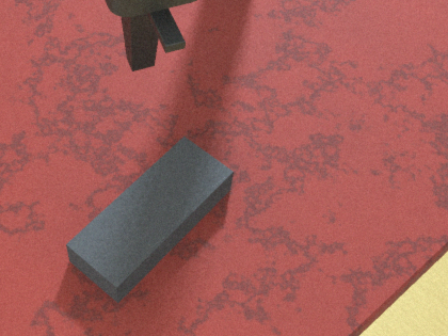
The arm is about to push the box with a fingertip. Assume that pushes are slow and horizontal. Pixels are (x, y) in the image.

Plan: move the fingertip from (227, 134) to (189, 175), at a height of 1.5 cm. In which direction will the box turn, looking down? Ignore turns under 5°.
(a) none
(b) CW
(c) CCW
a
